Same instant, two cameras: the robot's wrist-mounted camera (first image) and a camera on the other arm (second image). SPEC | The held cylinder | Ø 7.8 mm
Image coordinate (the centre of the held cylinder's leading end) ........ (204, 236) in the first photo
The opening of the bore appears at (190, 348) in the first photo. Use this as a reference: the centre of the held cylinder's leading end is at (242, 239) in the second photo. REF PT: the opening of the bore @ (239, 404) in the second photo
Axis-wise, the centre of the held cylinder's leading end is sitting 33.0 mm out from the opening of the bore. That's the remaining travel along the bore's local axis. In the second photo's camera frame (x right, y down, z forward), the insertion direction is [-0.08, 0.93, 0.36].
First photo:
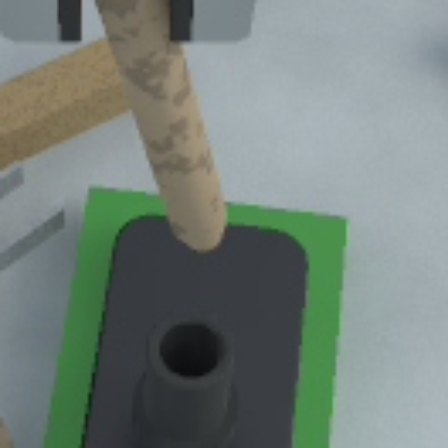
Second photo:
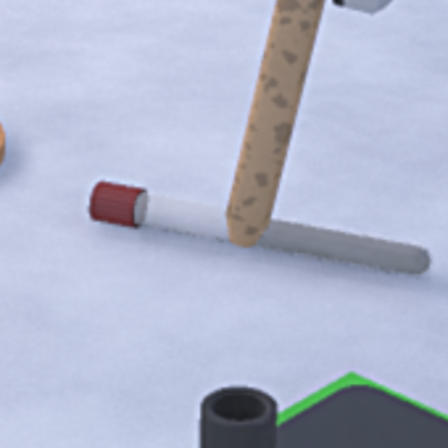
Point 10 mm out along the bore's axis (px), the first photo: (193, 318)
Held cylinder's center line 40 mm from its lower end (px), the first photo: (150, 59)
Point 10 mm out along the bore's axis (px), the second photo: (241, 355)
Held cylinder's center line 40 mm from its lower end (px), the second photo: (291, 36)
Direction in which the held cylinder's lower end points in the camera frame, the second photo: [-0.25, 0.86, 0.43]
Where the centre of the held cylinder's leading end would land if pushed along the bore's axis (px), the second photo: (234, 404)
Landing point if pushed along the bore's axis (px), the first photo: (194, 345)
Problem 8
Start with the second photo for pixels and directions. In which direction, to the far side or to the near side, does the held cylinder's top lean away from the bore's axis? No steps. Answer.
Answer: Near side
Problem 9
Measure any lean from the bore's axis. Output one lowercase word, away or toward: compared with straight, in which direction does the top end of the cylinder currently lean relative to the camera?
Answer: toward
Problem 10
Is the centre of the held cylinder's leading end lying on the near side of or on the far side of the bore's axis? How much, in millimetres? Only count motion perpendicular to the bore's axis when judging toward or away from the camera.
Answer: Near side, 0.1 mm
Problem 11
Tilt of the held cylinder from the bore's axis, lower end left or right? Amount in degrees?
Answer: Left, 9°
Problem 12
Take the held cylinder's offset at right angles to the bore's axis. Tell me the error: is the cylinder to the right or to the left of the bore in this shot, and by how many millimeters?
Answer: To the left, 0.8 millimeters
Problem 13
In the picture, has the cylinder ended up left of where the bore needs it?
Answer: Yes
